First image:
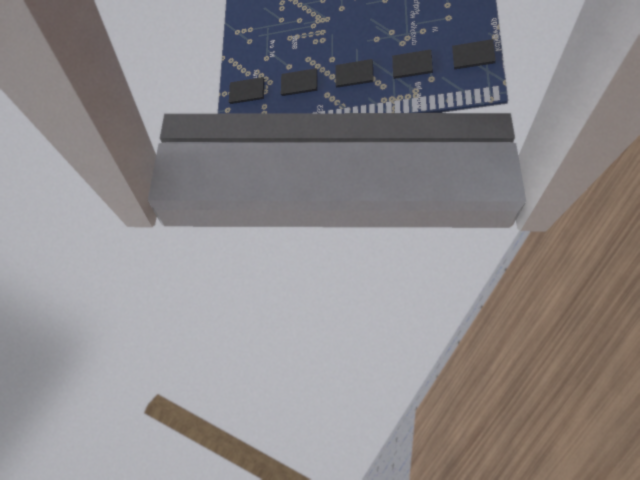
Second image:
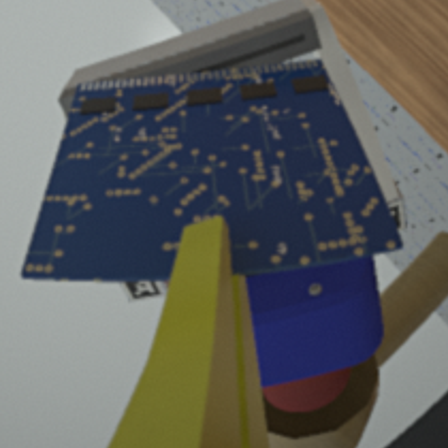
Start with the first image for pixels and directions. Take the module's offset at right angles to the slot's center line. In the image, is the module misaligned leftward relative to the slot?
No
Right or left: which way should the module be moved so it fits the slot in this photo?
left
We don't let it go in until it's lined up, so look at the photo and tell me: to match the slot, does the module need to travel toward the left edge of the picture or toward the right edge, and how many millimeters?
Toward the left edge, 4 mm
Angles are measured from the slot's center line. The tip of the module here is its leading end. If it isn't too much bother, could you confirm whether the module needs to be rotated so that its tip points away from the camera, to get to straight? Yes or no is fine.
No
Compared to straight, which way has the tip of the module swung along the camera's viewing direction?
Away from the camera
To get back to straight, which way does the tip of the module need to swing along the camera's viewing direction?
Toward the camera
